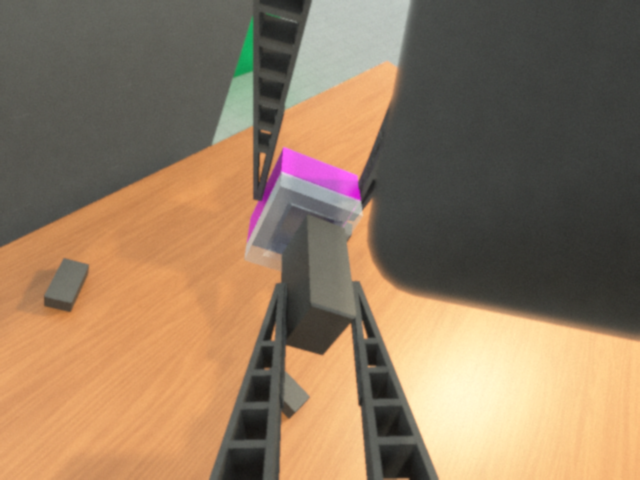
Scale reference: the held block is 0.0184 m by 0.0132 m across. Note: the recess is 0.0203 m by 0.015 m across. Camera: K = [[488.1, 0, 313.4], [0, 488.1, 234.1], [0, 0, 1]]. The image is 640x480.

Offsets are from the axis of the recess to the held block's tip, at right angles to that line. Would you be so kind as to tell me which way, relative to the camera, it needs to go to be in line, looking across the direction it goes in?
Away from the camera
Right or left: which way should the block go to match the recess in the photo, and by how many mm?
Left, 4 mm
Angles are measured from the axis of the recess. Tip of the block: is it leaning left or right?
Left.
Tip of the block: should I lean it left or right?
Right.
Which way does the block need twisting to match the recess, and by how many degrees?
Counterclockwise, 3°
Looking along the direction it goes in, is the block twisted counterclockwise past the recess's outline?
No.
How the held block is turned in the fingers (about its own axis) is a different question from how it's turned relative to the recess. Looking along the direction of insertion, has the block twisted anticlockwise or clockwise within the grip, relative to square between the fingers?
clockwise
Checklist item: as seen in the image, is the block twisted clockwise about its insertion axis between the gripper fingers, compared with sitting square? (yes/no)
Yes
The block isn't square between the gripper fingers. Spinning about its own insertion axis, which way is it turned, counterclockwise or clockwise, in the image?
clockwise
